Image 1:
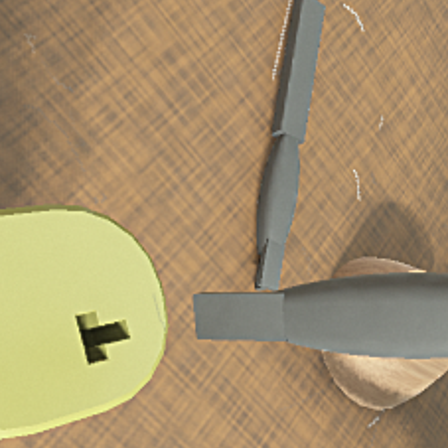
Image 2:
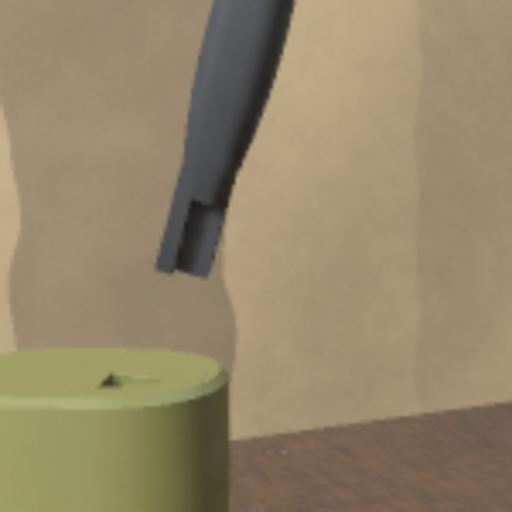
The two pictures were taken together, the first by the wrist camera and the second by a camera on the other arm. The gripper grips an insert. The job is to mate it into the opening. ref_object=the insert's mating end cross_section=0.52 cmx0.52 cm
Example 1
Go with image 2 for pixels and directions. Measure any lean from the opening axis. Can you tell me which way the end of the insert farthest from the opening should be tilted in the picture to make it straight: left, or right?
Left
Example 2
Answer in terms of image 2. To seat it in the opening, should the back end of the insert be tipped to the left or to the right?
left
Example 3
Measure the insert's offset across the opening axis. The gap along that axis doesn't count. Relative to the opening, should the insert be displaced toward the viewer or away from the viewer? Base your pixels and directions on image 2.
Away from the viewer
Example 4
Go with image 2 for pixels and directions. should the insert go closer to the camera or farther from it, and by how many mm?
farther from the camera, 2 mm
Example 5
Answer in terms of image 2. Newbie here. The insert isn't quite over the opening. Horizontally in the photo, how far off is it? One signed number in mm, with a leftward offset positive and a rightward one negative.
-6 mm
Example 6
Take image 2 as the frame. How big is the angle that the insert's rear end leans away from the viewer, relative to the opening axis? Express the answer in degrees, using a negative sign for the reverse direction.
-16
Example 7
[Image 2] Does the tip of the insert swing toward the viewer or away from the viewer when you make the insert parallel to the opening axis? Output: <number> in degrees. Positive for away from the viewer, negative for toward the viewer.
-16
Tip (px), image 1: (207, 313)
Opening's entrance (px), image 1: (105, 333)
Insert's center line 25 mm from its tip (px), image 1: (407, 315)
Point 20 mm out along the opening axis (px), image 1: (201, 310)
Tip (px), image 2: (184, 269)
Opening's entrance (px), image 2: (132, 380)
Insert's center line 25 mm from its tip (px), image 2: (244, 43)
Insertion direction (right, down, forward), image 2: [0.00, 0.98, 0.19]
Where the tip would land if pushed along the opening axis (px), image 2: (187, 382)
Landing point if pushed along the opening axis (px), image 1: (151, 326)
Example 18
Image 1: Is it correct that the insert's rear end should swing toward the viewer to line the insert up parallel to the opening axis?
Yes
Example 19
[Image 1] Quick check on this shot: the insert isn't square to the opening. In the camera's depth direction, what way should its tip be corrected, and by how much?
Away from the camera, 18°
